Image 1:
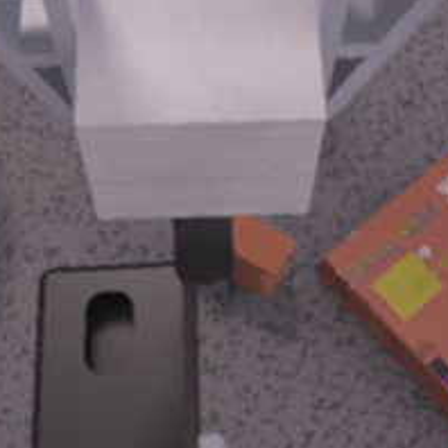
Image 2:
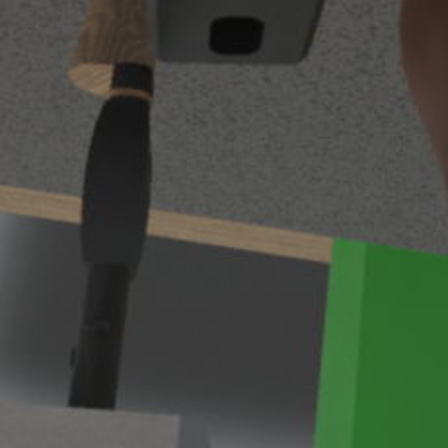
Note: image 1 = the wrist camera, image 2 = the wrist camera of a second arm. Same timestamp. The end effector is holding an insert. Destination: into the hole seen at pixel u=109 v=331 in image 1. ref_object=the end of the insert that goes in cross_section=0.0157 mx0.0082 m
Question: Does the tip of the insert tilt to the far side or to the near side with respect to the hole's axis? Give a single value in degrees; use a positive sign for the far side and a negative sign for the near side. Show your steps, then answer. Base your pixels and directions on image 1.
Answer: Tip at [203, 250]
50 mm back along its center line: [200, 138]
If it were straight, that would be at [181, 139]
The difference has a component of 5.6 px to the near side
At about 5.33 px/mm, that's 5.6 / 5.33 = 1.1 mm
Its back end leans asin(1.1 / 50) = 1° that way, so its tip points to the far side
Final answer: +1
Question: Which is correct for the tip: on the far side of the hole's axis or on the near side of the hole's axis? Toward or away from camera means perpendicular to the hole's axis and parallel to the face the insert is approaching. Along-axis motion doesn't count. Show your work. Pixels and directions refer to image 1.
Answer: Image 1: tip at [203, 250], hole at [109, 331]
Image 2: tip at [134, 77], hole at [236, 36]
Let g be the gap along the axis, d the offset away from image 1's camera, and s the offset to the right in image 1
s ≈ 23.9 mm
In image 1 it looks 5.5 mm out along the axis: 0.34 g + 0.93 d - 0.15 s = 5.5
In image 2 it looks 8.3 mm out along the axis: 0.91 g + 0.41 d + 0.1 s = 8.3
Solving: g = 2.5 mm, d = 8.9 mm
Final answer: far side
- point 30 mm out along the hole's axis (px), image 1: [83, 281]
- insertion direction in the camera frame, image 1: [0.08, 0.45, 0.89]
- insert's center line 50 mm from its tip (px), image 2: [100, 335]
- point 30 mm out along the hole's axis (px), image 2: [235, 190]
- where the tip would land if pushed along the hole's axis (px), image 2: [134, 66]
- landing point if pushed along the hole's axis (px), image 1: [204, 254]
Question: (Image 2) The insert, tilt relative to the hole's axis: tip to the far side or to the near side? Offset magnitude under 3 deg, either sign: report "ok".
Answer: ok
